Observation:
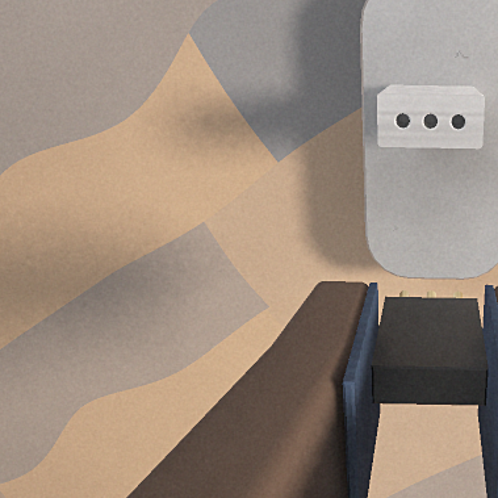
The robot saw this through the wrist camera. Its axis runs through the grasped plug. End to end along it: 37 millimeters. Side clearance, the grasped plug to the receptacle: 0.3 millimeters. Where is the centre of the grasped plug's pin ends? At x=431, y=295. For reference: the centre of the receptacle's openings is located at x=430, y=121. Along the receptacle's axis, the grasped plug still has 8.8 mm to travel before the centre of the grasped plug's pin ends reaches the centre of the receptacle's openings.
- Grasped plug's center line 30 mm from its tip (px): x=429, y=365
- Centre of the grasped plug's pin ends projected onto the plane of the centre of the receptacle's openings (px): x=431, y=280
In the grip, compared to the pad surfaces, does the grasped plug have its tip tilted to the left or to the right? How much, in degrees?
0.0 degrees
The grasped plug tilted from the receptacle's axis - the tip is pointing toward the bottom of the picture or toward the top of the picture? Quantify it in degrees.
Up, 0.8 degrees
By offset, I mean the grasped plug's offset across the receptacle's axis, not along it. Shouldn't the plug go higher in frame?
Yes
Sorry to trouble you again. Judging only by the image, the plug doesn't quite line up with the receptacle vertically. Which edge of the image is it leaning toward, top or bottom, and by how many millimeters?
Bottom, 30 mm
